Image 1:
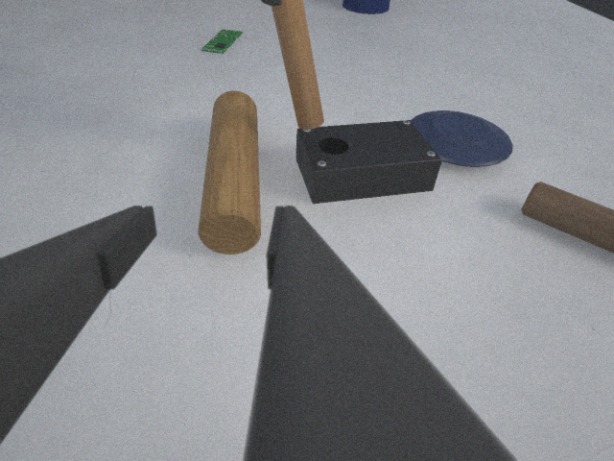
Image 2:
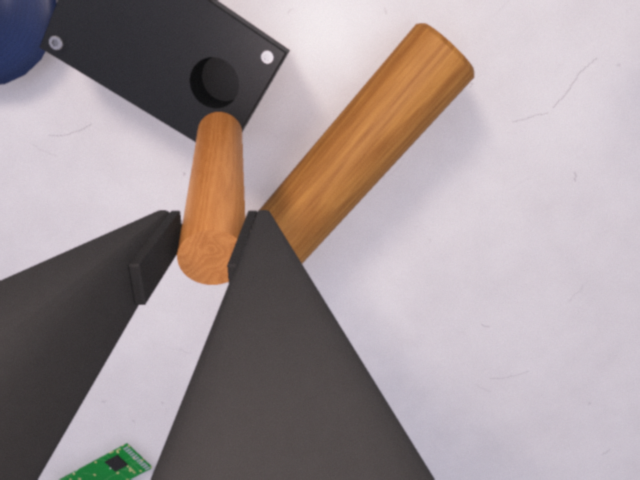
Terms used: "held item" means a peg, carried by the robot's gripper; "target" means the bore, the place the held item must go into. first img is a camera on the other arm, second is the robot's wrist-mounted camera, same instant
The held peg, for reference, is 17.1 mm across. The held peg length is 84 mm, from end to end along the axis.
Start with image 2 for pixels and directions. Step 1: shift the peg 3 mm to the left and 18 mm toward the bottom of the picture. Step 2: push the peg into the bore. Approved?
No. That move goes the wrong way. Tilt the peg's back end 8° to the left and 11° toward the top of the picture, pivoting on its tip. Shift the peg 3 mm to the left and 18 mm toward the top of the picture. Then slide it straight in.
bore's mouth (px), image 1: (333, 145)
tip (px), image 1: (310, 122)
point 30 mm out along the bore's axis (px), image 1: (337, 101)
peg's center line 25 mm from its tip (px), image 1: (303, 84)
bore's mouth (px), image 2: (214, 83)
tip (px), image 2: (220, 133)
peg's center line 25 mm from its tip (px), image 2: (218, 160)
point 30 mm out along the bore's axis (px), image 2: (196, 92)
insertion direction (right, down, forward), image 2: [0.00, -0.39, 0.92]
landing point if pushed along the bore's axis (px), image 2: (224, 128)
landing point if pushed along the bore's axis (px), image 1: (310, 136)
